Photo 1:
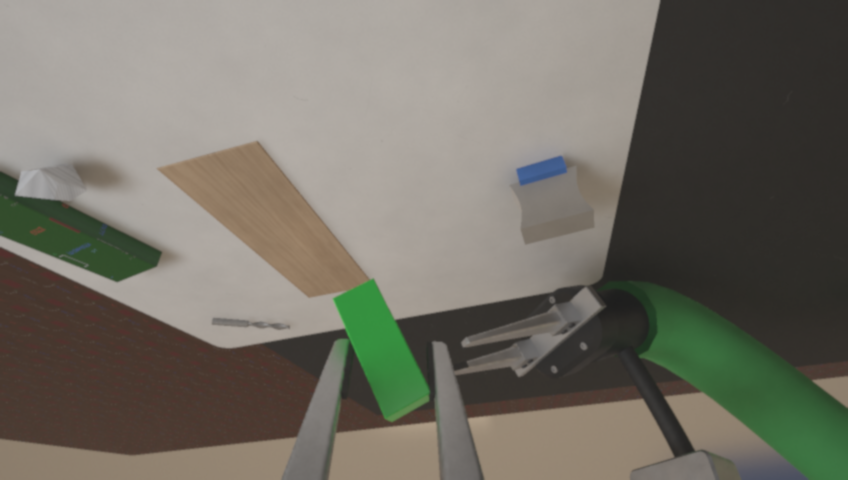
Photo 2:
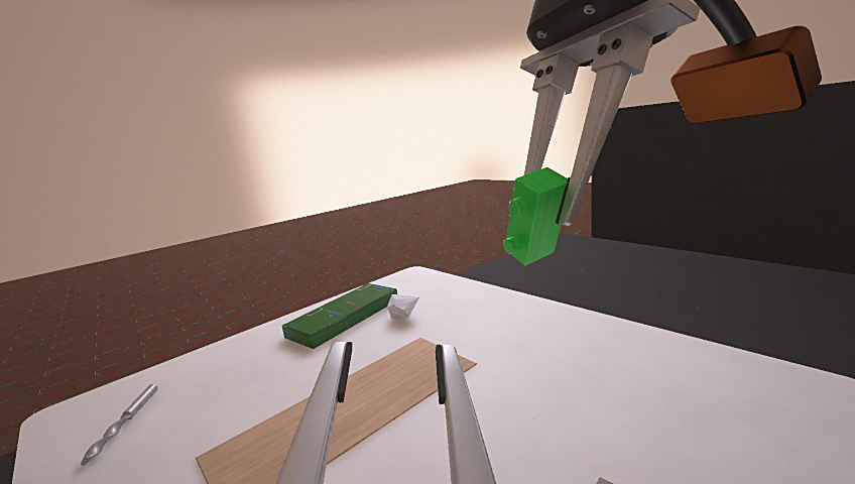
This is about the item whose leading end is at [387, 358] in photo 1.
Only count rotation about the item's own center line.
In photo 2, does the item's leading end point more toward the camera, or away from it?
Toward

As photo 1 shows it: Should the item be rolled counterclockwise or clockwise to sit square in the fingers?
Clockwise
